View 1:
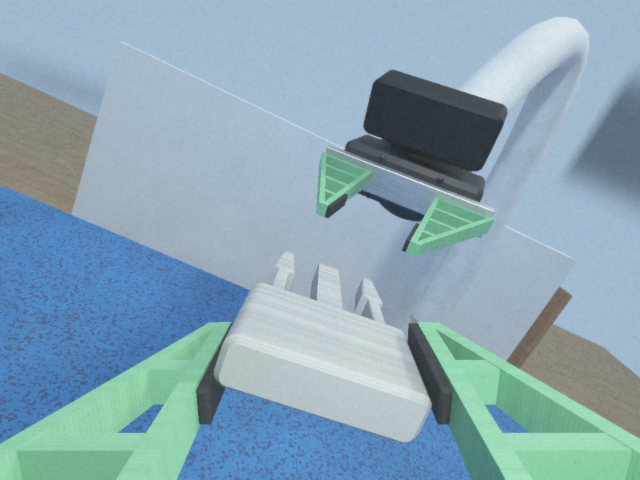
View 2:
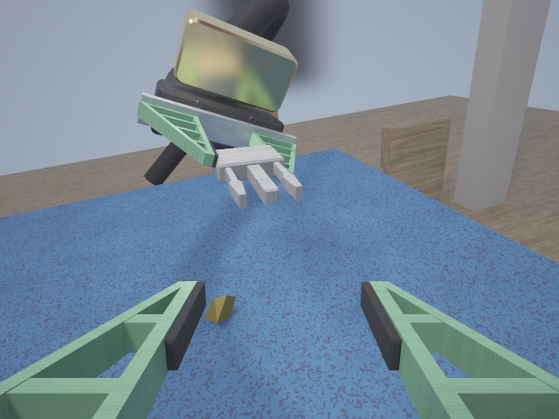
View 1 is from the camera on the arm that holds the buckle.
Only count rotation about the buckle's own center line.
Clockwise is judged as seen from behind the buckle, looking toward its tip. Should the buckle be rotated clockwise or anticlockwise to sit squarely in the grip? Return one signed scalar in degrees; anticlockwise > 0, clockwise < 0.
20

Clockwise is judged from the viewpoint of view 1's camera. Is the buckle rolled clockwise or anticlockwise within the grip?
clockwise

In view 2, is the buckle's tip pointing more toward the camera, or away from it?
toward

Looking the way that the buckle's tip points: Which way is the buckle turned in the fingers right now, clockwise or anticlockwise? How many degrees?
clockwise, 20 degrees

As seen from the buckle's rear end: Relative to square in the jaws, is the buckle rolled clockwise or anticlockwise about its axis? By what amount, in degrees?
clockwise, 20 degrees
